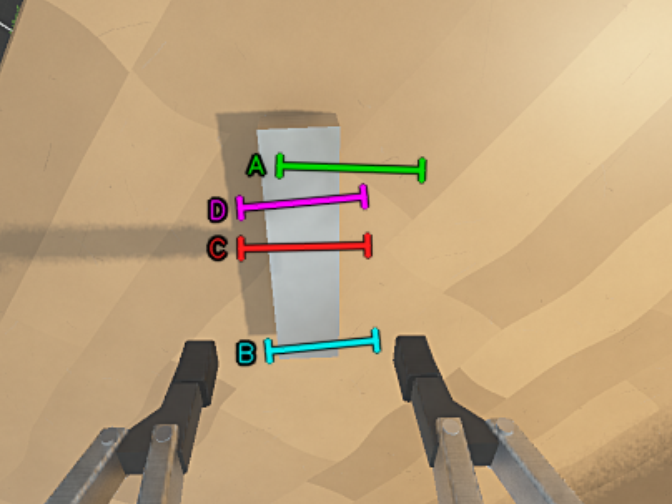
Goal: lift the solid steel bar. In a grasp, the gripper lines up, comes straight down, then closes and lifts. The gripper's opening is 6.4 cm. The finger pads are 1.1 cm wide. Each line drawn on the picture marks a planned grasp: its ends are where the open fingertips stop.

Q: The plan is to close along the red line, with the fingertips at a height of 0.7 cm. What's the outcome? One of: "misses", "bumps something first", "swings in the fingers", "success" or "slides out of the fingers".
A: success
